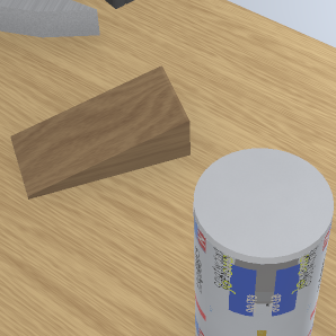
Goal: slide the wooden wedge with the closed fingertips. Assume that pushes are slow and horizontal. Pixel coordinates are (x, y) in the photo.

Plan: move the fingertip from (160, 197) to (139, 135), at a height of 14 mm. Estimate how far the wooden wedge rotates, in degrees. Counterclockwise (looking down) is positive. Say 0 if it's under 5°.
19
